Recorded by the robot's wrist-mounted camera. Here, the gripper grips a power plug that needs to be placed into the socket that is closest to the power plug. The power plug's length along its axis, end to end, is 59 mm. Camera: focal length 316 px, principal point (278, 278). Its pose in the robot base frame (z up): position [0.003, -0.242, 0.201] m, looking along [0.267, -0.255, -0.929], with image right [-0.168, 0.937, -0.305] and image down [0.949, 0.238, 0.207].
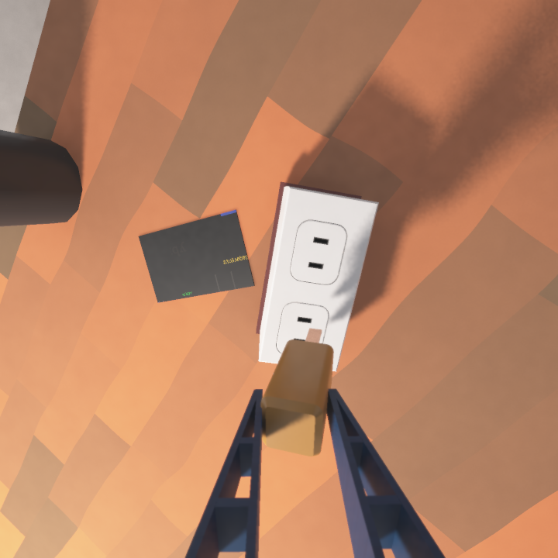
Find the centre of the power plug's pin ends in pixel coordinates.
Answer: (315, 340)
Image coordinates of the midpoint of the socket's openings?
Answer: (302, 330)
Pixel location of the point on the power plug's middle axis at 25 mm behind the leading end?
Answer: (306, 370)
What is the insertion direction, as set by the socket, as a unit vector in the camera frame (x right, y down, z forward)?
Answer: [-0.04, -0.28, 0.96]
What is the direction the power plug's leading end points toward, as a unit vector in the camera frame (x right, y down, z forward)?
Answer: [0.25, -0.34, 0.91]
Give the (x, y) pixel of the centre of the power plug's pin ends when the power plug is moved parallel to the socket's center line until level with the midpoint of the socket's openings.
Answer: (312, 331)
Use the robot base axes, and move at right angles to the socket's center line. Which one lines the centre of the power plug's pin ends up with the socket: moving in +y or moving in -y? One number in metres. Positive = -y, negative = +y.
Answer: 0.005
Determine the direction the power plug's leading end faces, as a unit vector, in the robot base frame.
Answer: [-0.12, -0.08, -0.99]
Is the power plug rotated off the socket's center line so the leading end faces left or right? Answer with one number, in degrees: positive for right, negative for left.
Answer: 17.2
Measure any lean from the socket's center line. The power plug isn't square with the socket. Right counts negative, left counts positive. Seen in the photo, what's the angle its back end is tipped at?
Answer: 17.2°
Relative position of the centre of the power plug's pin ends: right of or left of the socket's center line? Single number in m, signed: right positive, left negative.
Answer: 0.005
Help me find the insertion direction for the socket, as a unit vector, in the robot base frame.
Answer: [0.00, -0.35, -0.94]
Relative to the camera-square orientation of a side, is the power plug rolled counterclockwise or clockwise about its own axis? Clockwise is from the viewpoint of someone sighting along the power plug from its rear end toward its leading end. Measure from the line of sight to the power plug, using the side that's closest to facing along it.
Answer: counterclockwise
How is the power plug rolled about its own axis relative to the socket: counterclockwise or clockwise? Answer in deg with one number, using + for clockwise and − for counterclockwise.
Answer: -9.3
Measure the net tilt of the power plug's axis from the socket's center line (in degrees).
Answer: 17.2
